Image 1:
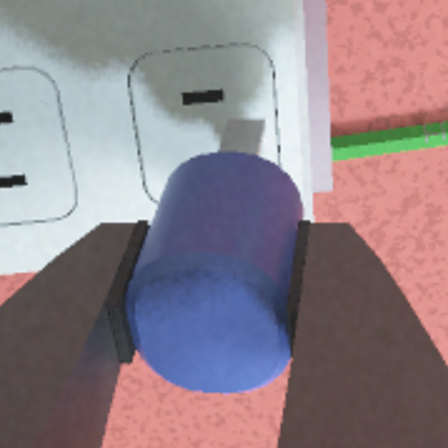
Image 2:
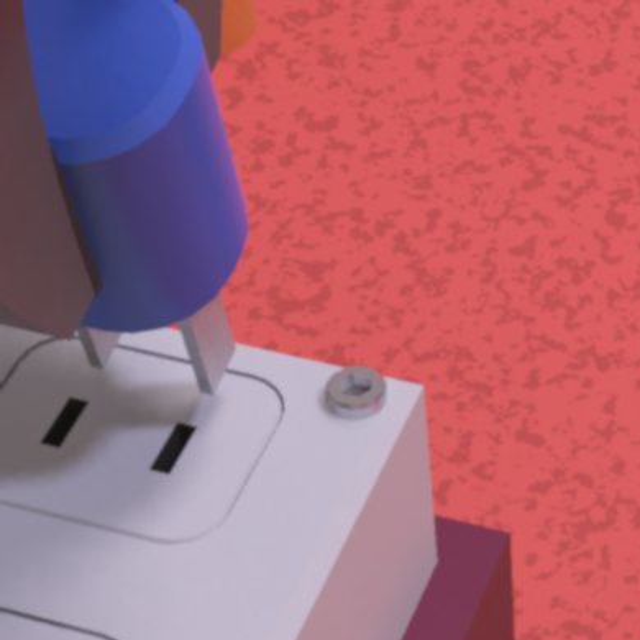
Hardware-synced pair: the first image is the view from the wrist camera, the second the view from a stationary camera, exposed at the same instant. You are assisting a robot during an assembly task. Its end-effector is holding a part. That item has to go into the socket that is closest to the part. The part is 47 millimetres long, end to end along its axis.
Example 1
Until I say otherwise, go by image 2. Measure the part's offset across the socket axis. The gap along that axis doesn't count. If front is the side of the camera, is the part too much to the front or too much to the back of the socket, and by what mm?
Too much to the back, 4.6 mm.

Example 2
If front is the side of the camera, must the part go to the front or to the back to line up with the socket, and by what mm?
To the front, 4.6 mm.

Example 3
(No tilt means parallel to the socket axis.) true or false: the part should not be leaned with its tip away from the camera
true

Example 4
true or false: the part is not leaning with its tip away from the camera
false

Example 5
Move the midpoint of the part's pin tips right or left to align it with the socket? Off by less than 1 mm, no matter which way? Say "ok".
left

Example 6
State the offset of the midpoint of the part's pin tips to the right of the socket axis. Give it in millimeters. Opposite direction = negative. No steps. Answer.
+6.2
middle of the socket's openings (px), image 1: [206, 129]
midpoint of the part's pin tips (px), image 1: [250, 154]
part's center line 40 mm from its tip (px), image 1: [214, 301]
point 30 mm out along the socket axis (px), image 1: [208, 224]
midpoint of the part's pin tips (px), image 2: [164, 359]
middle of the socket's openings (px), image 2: [118, 435]
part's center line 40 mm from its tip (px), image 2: [77, 106]
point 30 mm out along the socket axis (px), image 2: [71, 222]
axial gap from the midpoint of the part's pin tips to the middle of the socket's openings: 5.2 mm
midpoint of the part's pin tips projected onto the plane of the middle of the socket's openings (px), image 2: [170, 393]
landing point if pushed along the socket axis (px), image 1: [248, 139]
